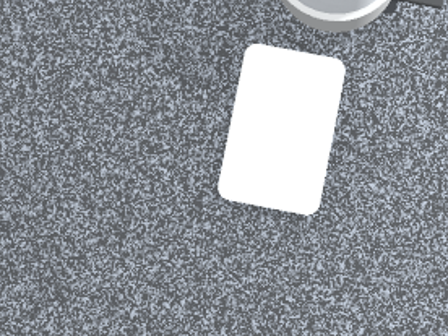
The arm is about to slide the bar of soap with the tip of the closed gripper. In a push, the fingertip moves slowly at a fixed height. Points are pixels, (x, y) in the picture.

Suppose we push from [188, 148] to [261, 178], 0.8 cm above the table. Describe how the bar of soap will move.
It slides, and turns counterclockwise by about 35° (seen from above).
